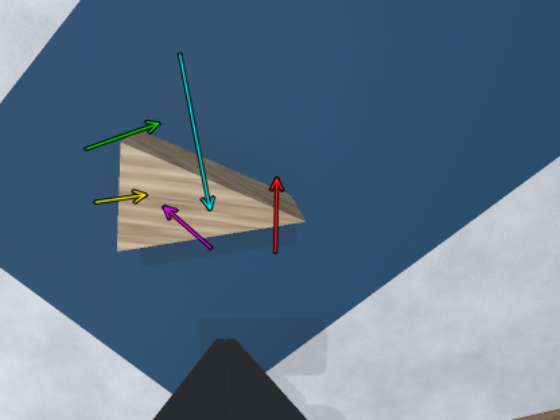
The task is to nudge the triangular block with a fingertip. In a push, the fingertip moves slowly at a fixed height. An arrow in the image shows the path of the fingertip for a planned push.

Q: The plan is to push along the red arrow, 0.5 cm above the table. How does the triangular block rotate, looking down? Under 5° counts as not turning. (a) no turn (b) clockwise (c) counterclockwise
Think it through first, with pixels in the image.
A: The push goes from (275, 252) to (276, 178).
In the image, it goes mostly up.
The center of mass is at (184, 194). Projected to the push's height, it's at (186, 186).
The push's line passes right of the center of mass.
Pushing up, right of the center of mass, turns it counterclockwise.
Answer: c
